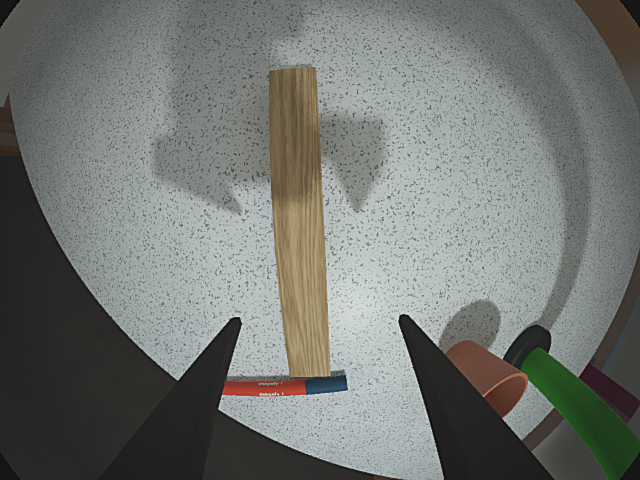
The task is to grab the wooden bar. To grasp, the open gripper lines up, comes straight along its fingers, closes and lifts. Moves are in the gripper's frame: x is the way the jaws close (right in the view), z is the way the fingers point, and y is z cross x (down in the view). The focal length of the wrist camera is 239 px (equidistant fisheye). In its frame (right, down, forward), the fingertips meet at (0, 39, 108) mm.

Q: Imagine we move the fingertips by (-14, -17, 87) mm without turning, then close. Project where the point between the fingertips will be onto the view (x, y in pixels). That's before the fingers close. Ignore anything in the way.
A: (300, 225)

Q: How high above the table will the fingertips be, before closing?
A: 7 mm

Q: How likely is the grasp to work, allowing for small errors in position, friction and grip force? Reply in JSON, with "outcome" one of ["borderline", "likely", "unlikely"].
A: {"outcome": "likely"}
